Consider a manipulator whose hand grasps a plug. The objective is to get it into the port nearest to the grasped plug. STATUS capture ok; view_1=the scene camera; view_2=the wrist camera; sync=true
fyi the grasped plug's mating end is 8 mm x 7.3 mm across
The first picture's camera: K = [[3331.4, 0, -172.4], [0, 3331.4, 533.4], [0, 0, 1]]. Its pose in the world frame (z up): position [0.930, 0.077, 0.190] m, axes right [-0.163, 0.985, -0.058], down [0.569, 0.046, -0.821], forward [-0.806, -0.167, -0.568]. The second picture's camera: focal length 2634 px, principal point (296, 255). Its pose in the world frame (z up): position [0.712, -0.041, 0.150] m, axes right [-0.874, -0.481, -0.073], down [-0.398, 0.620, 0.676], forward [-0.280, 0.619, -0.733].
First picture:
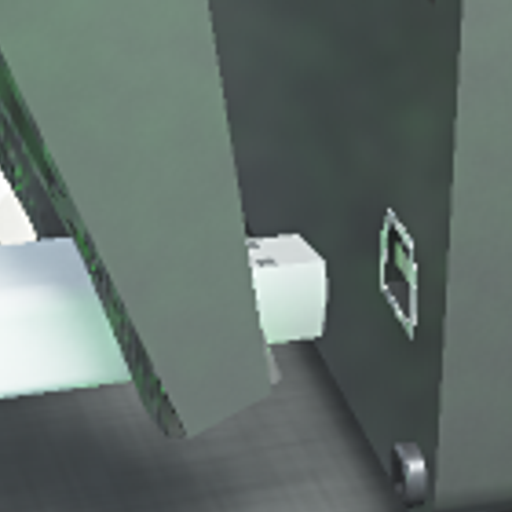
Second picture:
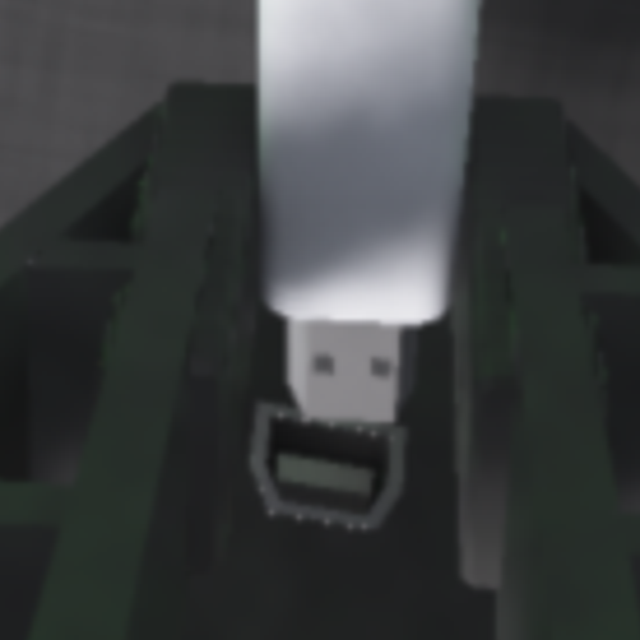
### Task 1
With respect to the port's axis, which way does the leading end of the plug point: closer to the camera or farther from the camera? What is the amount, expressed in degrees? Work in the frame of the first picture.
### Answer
11° farther
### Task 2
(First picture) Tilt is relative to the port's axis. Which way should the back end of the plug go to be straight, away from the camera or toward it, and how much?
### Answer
Away from the camera, 11 degrees.
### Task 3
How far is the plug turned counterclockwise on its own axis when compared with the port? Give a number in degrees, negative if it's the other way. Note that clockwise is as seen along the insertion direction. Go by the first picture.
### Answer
+2
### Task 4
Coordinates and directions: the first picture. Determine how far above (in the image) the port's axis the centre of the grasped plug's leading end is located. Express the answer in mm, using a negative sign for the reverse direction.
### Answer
0.0
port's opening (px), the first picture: (398, 269)
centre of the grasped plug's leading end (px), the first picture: (309, 282)
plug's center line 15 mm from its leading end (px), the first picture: (161, 300)
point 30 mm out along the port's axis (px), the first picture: (86, 312)
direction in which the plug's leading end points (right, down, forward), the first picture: [0.95, -0.14, 0.28]
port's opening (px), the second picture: (327, 466)
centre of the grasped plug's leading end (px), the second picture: (351, 377)
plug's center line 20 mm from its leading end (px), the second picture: (361, 165)
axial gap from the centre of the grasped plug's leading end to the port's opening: 8.7 mm
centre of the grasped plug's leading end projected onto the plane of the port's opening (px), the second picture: (327, 466)
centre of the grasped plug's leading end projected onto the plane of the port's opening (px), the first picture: (398, 269)
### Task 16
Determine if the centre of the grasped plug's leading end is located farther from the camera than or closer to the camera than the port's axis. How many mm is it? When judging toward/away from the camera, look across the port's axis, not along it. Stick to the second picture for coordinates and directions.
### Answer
0.0 mm
